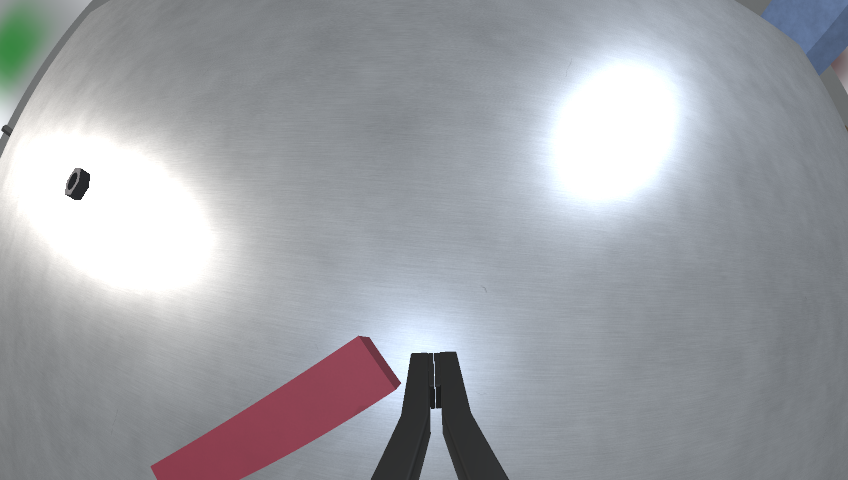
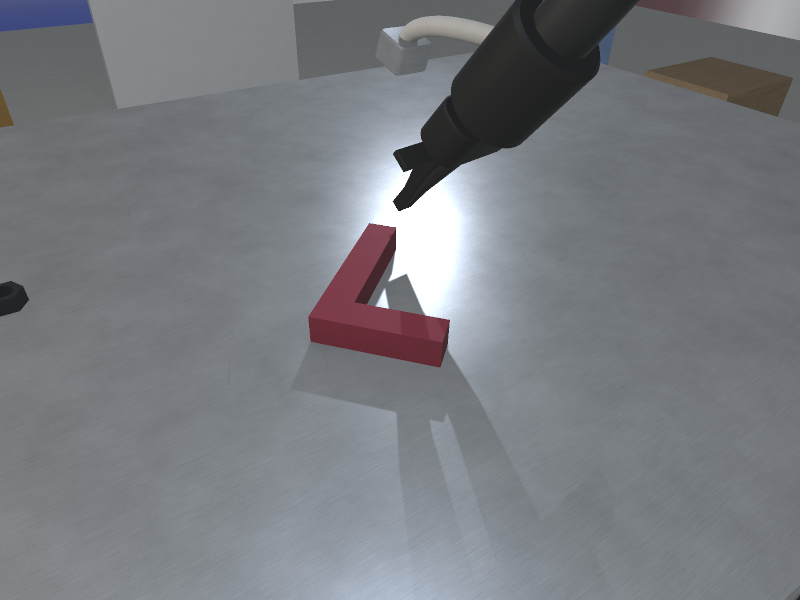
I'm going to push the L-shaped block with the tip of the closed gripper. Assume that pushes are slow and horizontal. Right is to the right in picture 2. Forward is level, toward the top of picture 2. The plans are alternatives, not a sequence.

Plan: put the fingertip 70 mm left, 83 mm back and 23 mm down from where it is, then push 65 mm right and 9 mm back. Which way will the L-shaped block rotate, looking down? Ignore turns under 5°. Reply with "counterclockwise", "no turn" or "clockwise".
clockwise

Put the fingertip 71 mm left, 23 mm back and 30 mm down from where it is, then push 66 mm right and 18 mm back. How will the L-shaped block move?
It slides, and turns clockwise by about 25° (seen from above).

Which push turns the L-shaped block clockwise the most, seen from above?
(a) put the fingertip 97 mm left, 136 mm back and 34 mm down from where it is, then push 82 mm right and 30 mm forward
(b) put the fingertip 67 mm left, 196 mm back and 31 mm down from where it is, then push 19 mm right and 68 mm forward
(b)

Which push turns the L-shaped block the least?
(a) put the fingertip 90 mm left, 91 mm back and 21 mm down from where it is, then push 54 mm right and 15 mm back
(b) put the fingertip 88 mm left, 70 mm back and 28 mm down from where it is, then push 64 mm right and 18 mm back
(a)

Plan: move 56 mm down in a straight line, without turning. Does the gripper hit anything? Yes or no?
Yes

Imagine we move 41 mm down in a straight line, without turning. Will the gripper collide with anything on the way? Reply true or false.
true

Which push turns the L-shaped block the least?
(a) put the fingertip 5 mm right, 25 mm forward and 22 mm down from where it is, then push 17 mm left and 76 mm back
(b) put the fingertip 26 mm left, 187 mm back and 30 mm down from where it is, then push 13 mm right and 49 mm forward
(a)
